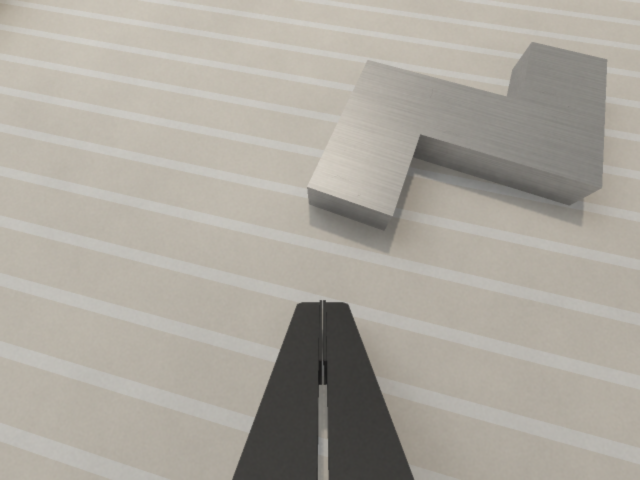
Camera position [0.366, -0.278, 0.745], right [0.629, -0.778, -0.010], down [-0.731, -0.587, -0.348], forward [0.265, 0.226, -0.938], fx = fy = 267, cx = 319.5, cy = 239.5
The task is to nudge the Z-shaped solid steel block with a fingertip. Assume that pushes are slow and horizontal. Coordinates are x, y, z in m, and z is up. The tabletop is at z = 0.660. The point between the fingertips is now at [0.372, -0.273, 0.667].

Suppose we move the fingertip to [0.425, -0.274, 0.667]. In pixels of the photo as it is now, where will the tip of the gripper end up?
[424, 185]

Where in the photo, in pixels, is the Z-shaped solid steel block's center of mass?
[463, 129]

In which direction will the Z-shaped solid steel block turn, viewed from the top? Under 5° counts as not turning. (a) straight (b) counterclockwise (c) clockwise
a

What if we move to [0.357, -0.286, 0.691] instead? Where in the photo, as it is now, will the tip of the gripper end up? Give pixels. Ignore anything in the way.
[327, 409]
